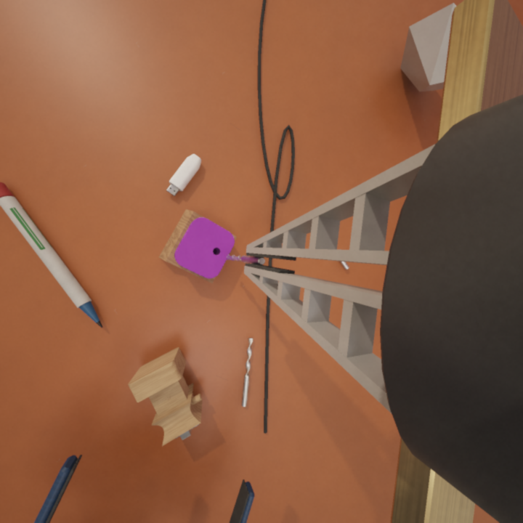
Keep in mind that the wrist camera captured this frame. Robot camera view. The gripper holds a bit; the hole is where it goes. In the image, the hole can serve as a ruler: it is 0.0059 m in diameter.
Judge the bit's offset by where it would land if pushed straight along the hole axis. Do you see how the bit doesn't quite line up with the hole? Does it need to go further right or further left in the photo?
It needs to go further left.

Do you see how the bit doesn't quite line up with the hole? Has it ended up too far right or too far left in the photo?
It's ended up too far right.

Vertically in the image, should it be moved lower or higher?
Higher

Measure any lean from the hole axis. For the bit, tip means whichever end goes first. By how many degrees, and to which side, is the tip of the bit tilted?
5° to the left

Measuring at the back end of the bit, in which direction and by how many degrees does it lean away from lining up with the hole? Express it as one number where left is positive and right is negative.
-5°
